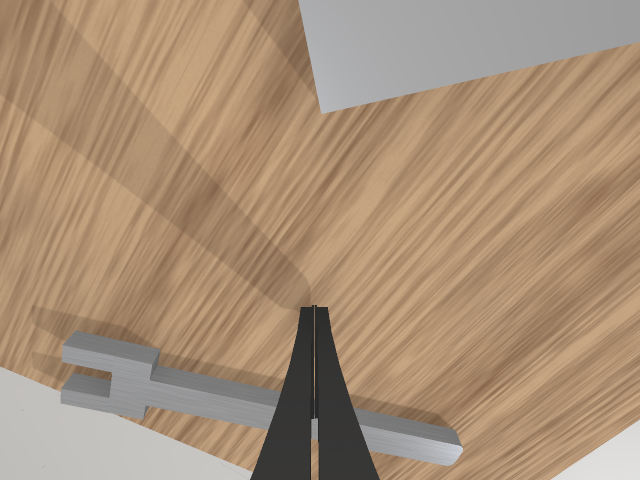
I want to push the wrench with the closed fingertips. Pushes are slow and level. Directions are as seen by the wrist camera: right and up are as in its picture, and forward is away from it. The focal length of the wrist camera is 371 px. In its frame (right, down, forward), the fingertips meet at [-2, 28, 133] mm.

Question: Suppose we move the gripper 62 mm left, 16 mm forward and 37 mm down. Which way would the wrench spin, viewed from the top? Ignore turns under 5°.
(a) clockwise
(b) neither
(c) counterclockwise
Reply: c
